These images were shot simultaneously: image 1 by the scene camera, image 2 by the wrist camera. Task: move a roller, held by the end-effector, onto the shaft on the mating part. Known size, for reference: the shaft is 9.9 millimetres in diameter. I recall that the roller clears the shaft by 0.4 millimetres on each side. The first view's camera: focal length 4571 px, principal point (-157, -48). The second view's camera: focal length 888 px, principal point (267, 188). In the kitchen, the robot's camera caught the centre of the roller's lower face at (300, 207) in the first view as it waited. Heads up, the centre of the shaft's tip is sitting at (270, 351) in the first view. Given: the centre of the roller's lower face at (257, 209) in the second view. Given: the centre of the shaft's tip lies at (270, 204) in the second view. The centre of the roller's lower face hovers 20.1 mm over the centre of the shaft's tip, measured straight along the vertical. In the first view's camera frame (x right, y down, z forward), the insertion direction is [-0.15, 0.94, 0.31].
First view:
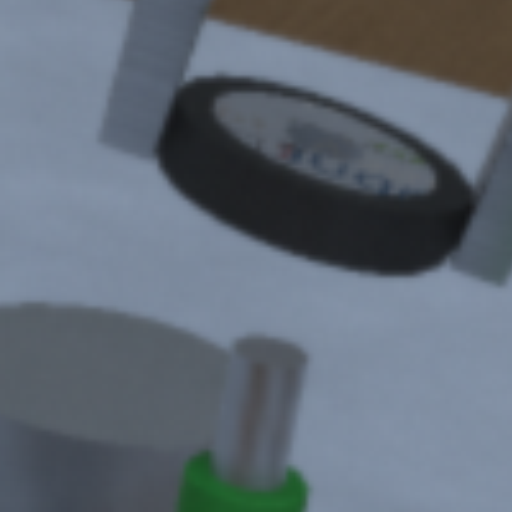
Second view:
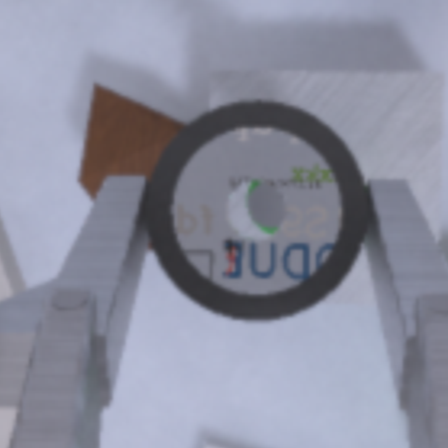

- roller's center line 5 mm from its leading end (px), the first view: (313, 172)
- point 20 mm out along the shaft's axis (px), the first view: (298, 207)
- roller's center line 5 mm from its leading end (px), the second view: (257, 210)
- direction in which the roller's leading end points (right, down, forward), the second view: [-0.01, 0.00, 1.00]
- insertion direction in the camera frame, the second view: [0.14, -0.03, 0.99]
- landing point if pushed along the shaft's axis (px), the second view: (272, 204)
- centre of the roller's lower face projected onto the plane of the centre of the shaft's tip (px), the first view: (273, 352)
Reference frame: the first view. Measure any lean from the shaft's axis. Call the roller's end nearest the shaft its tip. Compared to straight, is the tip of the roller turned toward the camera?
Yes
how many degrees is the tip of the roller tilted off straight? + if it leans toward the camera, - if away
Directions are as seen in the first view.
+2°
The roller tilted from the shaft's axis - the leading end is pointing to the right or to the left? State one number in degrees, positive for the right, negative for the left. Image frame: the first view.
-9
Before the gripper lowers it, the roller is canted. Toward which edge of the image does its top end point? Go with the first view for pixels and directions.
Right
